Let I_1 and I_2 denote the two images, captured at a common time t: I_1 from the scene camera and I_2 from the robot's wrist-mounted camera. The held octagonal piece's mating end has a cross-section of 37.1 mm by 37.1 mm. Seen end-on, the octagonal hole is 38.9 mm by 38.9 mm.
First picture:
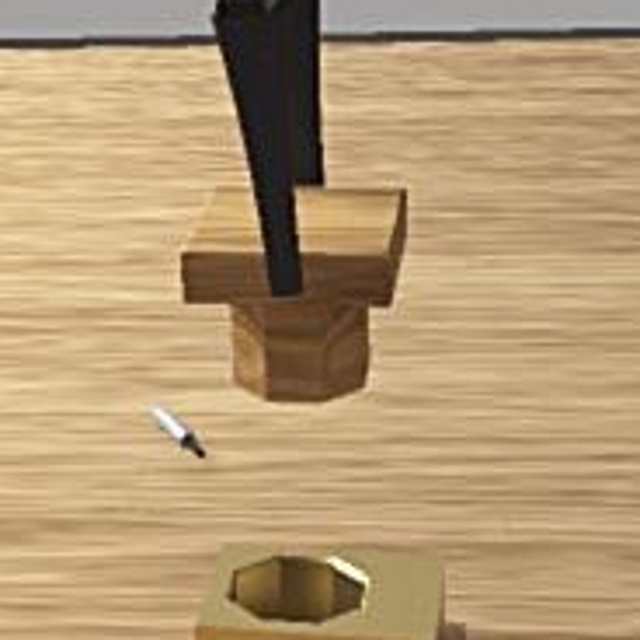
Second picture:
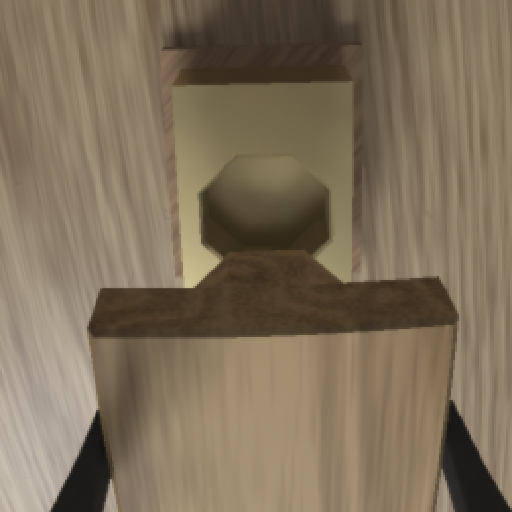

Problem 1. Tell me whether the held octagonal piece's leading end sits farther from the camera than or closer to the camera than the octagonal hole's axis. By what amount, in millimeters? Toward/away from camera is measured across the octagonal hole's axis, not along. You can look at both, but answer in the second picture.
2.1 mm closer
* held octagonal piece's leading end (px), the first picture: (302, 378)
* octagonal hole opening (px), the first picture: (297, 588)
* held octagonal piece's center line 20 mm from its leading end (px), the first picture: (300, 313)
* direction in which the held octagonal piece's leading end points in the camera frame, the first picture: [0.07, 0.93, 0.35]
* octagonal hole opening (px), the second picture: (266, 217)
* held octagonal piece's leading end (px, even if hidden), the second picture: (269, 322)
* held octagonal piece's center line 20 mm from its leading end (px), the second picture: (272, 374)
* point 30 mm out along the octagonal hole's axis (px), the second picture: (266, 259)
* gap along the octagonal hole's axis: 67.5 mm
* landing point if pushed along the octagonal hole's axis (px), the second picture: (267, 211)
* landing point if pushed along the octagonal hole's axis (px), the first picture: (304, 589)
